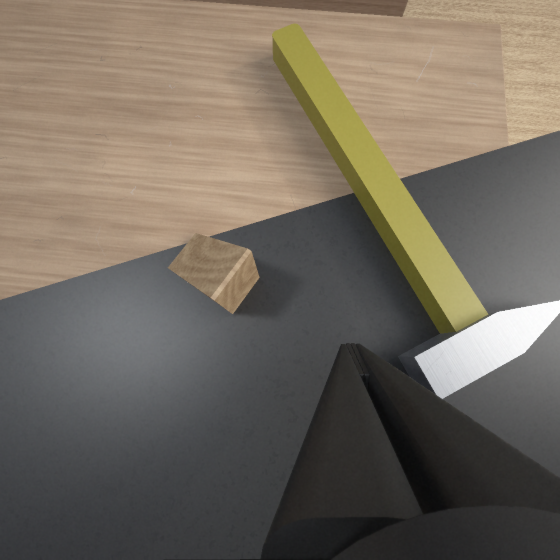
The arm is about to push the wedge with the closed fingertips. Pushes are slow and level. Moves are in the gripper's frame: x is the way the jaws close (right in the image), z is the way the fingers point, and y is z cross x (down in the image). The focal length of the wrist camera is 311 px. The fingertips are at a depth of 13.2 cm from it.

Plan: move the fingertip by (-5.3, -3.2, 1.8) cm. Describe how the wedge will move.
It slides along with almost no turn.
